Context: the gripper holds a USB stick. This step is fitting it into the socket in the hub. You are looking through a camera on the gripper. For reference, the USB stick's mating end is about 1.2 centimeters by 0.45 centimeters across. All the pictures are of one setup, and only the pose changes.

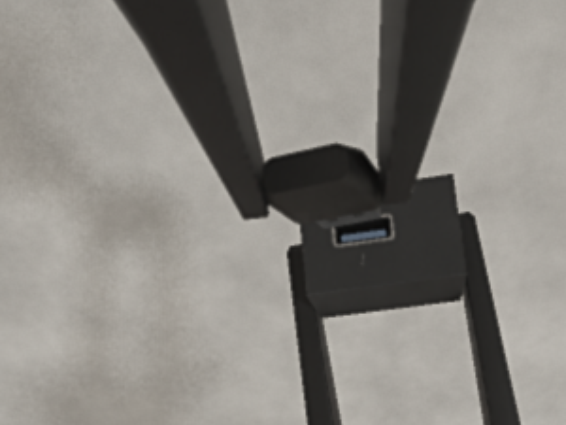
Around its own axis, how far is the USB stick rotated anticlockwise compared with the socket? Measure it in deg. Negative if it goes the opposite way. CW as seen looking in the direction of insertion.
0

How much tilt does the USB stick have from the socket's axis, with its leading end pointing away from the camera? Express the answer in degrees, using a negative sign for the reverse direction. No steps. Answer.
5

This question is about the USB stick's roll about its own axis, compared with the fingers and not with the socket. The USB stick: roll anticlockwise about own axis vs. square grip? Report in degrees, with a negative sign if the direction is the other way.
1

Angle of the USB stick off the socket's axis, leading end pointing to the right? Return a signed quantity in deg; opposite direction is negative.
10

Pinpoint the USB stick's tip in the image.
(351, 212)

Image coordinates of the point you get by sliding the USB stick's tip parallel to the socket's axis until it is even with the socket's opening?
(356, 232)

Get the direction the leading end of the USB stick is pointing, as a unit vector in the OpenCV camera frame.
[0.28, 0.01, 0.96]

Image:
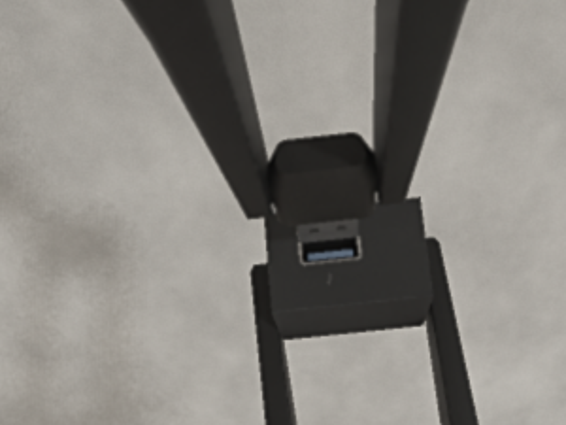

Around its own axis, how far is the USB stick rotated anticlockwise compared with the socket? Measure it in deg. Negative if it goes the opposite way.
0

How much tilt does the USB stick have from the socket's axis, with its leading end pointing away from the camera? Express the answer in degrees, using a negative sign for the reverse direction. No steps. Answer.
0

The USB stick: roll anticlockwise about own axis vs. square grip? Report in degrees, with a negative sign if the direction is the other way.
0

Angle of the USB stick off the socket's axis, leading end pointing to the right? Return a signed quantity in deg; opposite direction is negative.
0

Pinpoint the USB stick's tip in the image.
(327, 230)

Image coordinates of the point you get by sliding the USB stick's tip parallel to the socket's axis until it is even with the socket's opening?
(329, 249)

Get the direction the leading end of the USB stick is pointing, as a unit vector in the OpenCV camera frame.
[0.05, 0.20, 0.98]

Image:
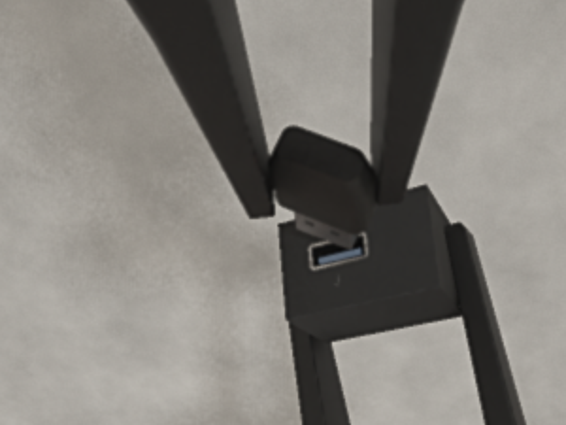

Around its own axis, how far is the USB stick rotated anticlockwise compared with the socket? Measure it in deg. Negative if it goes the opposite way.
-29

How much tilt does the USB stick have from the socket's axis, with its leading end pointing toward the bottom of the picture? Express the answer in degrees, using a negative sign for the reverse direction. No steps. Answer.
1

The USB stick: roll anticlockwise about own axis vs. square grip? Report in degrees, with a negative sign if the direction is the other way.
-29

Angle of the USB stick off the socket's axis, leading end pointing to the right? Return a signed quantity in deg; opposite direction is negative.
-20

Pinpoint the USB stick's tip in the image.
(327, 229)

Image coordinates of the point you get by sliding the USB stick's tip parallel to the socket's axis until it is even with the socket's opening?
(345, 246)

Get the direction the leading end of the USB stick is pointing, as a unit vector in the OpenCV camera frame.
[0.05, 0.20, 0.98]

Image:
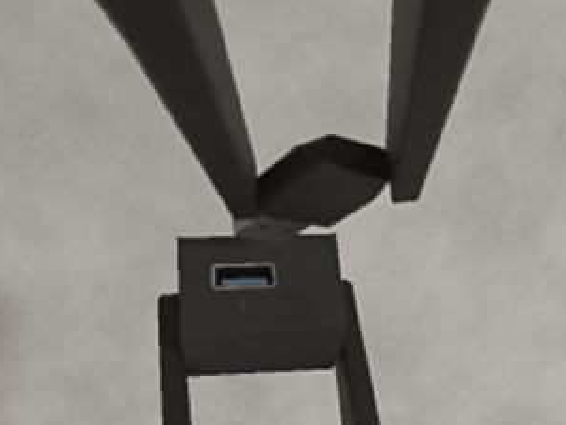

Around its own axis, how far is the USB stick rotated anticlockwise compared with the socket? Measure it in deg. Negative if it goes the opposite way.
6

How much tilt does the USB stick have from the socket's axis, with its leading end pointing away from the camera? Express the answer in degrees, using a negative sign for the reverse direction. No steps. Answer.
5

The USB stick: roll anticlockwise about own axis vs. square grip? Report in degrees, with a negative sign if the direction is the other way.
3

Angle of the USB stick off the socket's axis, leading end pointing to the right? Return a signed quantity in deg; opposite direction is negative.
-31

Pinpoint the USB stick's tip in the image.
(257, 229)

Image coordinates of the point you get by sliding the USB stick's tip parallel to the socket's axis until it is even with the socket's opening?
(256, 263)

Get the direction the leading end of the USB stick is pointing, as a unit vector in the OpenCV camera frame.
[-0.61, 0.22, 0.76]

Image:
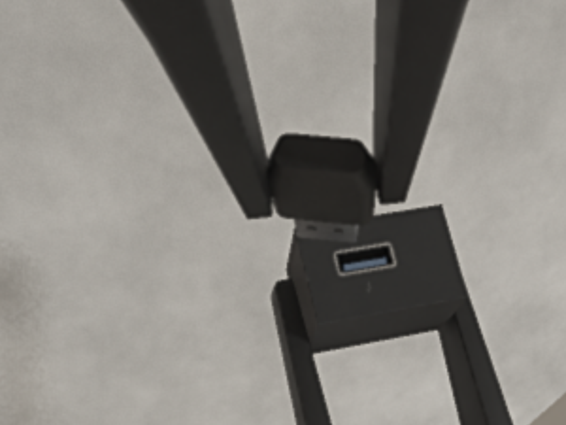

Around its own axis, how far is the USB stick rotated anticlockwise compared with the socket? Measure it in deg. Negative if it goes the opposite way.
-20

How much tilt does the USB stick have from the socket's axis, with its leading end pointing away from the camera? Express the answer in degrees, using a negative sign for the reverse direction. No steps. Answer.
6

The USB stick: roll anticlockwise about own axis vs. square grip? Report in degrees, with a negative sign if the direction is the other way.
-13

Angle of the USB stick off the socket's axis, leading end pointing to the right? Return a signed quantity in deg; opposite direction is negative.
8

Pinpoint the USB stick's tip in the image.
(327, 230)

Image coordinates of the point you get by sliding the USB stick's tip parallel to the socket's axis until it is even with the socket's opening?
(320, 254)

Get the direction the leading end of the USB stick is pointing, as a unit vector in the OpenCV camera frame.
[0.05, 0.20, 0.98]

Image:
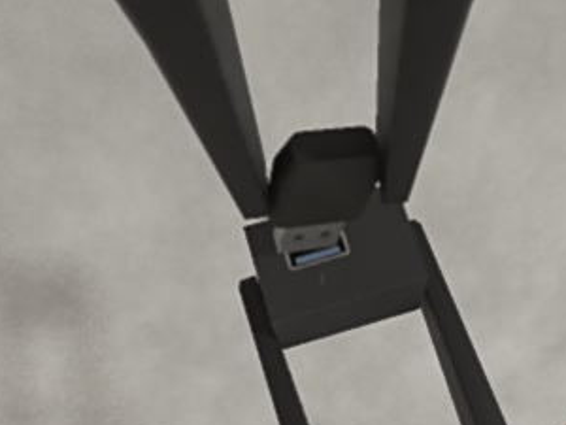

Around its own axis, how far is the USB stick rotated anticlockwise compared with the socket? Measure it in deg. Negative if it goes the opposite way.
-3

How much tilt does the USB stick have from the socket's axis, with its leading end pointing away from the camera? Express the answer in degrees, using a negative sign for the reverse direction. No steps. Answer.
-6

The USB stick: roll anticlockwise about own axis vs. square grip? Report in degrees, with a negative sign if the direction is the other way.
9

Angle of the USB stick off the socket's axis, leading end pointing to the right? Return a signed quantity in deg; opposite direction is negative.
-14

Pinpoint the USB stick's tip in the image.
(304, 240)

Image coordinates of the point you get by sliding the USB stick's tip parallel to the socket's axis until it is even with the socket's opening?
(307, 257)

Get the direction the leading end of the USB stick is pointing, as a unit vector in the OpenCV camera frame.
[-0.18, 0.32, 0.93]

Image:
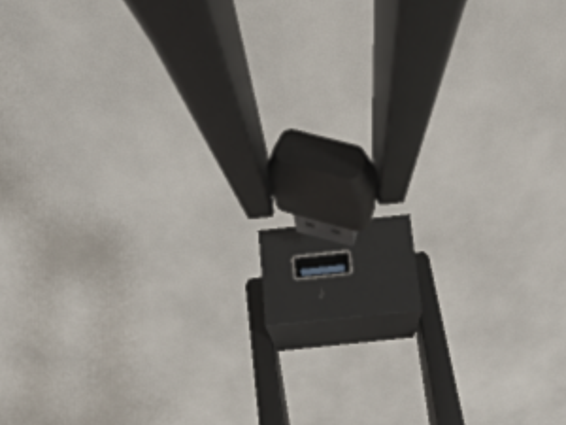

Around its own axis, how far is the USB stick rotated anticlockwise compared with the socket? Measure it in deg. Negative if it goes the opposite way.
-22

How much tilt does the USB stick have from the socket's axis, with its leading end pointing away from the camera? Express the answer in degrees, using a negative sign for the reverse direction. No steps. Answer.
0

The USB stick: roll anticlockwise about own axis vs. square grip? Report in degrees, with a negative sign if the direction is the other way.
-22

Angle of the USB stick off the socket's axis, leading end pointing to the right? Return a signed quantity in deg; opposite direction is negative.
0

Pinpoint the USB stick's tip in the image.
(327, 229)

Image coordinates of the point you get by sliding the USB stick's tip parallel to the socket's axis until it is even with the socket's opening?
(330, 257)

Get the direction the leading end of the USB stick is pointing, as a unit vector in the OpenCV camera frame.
[0.05, 0.19, 0.98]
